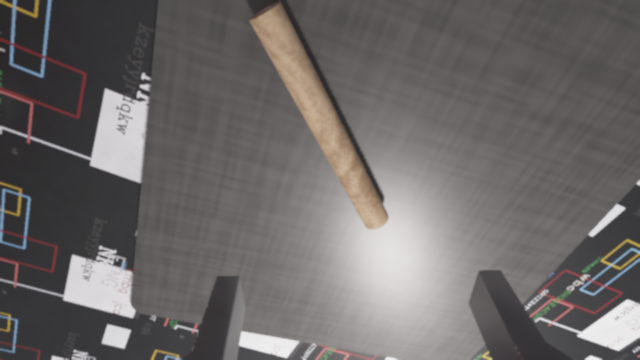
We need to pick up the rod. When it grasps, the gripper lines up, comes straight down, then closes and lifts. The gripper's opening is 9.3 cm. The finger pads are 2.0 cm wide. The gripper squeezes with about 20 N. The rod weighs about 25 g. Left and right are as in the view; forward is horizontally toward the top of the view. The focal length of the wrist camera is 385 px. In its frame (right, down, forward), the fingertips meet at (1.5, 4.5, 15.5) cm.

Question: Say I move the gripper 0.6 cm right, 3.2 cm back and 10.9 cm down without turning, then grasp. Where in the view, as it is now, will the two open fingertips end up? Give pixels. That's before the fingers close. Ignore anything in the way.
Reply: (279, 196) and (415, 194)

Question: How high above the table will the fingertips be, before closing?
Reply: 0.8 cm

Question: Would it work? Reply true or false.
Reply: true
